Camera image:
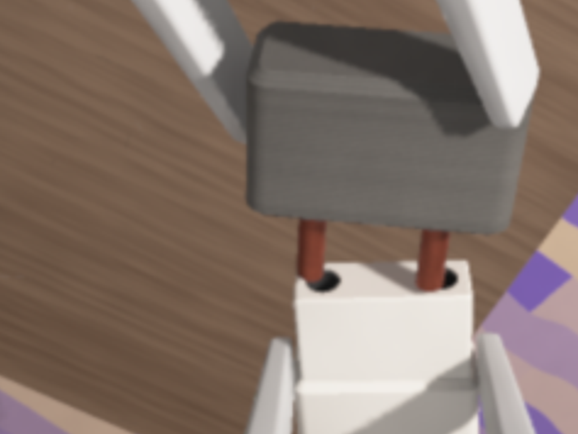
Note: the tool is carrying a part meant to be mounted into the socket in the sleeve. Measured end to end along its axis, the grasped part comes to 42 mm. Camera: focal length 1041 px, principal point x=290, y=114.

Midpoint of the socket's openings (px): x=381, y=279
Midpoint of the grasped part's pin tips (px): x=368, y=280
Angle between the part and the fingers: 27 deg
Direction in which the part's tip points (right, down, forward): [-0.03, 0.83, 0.56]
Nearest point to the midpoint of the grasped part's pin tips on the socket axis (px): x=381, y=270
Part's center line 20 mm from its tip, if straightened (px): x=364, y=177
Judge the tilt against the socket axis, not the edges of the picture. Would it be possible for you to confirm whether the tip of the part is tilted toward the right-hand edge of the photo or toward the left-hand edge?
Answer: It is tilted toward the left-hand edge.
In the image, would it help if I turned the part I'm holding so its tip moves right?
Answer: Yes
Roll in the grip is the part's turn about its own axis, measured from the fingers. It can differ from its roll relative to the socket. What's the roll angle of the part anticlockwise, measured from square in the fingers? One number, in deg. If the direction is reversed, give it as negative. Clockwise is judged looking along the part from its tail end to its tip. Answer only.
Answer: 26
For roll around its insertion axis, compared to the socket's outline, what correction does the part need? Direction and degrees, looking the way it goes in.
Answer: Counterclockwise 3°
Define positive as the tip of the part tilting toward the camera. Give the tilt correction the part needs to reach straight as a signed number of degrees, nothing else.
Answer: 2
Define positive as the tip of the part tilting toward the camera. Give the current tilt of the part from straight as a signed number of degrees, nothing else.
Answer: -2
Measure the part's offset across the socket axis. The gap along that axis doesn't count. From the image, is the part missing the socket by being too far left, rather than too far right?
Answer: Yes
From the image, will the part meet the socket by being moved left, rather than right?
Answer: No
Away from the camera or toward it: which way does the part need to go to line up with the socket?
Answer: away
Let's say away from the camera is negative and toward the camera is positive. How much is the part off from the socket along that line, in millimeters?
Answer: +2.3 mm
